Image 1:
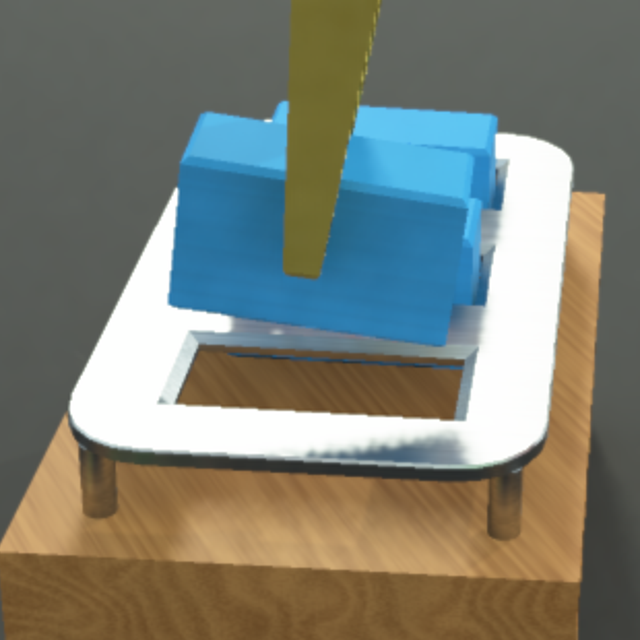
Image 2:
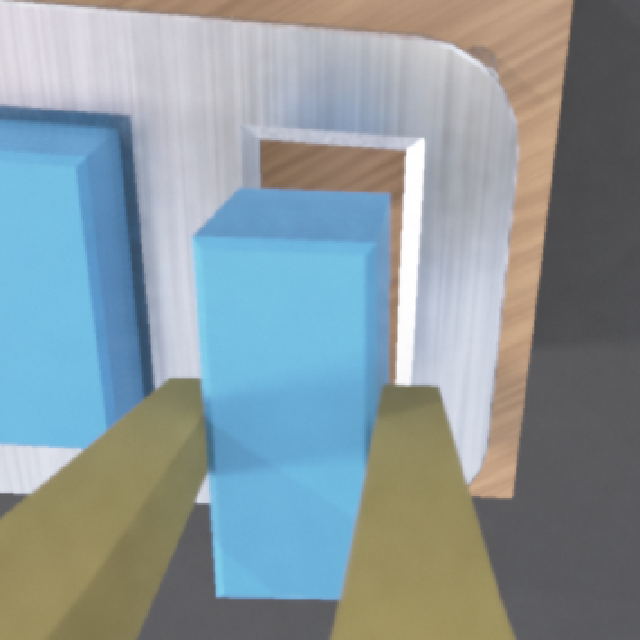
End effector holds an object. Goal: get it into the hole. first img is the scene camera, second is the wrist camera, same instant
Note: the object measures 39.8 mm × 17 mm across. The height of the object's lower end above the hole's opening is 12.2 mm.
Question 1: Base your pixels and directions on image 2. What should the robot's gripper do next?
Tilt the object's tail end 6.8° away from the camera, pivoting on its leading end. Twist it 2.1° clockwise, as seen from its tail end. Shift the object 1.3 mm towards the camera. Then guide it straight in.
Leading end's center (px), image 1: (313, 302)
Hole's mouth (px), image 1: (323, 374)
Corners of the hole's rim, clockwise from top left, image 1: (198, 336), (465, 352), (454, 414), (172, 398)
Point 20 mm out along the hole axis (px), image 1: (322, 256)
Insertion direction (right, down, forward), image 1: [-0.08, 0.89, 0.45]
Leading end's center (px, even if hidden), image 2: (319, 351)
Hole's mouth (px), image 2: (330, 299)
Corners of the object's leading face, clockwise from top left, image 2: (250, 194), (382, 200), (380, 488), (263, 485)
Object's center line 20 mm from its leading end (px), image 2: (295, 418)
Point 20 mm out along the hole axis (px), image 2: (311, 372)
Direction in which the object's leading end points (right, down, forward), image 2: [-0.03, -0.39, 0.92]
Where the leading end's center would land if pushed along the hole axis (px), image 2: (330, 308)
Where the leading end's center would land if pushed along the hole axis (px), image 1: (314, 373)

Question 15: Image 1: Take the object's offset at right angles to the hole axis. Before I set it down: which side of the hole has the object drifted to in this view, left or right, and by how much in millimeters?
Left, 1.3 millimeters

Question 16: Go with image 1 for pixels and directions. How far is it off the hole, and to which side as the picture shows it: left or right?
1.3 mm to the left
